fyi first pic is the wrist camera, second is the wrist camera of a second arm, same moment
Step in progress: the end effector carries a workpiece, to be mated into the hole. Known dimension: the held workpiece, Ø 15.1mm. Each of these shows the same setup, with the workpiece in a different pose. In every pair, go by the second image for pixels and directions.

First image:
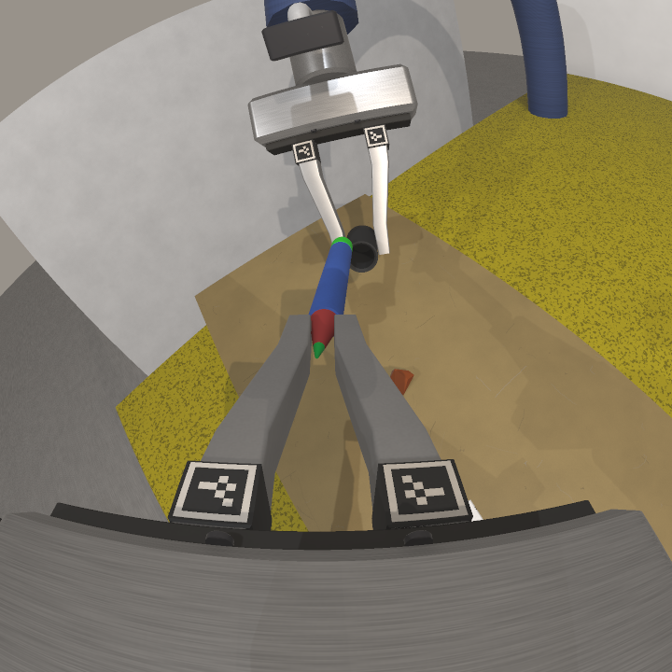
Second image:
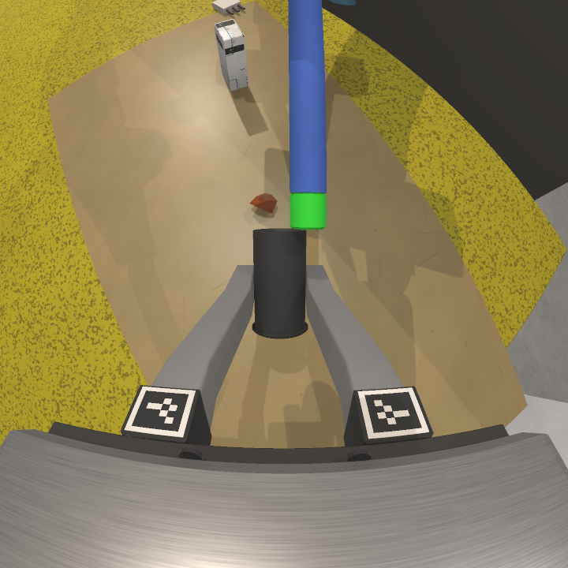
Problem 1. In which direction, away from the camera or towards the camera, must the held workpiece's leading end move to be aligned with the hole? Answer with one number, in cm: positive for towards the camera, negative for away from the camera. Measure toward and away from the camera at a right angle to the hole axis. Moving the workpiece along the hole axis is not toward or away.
-1.05

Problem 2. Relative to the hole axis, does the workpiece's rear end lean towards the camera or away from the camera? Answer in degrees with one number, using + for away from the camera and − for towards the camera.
0

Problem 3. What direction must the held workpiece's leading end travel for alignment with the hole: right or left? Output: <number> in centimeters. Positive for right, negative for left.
-1.22

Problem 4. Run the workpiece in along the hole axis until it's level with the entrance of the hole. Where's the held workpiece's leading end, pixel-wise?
[308, 232]

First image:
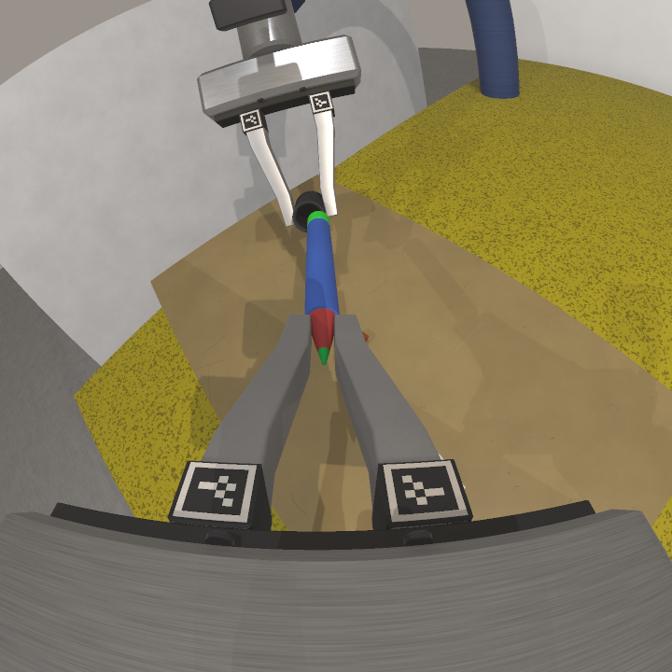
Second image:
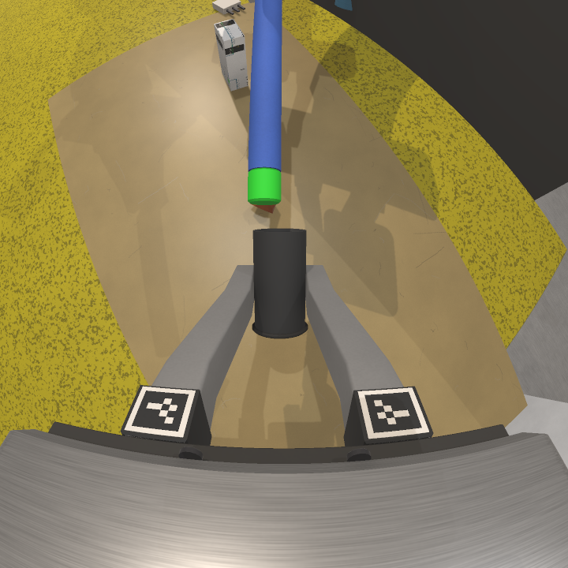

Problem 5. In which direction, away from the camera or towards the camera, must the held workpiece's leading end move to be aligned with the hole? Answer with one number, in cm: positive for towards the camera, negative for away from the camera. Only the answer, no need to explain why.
0.21

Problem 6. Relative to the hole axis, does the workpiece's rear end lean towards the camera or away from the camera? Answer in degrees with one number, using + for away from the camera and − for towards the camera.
9

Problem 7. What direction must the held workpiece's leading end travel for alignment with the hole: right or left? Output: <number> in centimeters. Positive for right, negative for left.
0.68

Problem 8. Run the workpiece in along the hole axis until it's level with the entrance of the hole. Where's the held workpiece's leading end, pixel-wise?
[264, 229]
